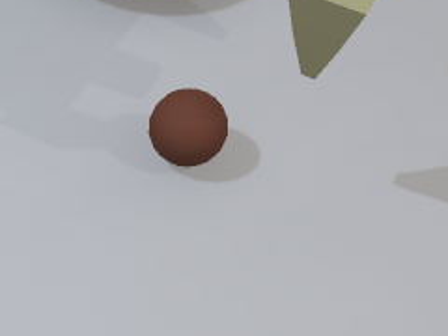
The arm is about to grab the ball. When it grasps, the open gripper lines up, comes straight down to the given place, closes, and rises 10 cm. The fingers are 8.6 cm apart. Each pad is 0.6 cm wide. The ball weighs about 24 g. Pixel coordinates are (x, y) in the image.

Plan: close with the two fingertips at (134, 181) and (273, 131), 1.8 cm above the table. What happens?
It slips out as the fingers close.
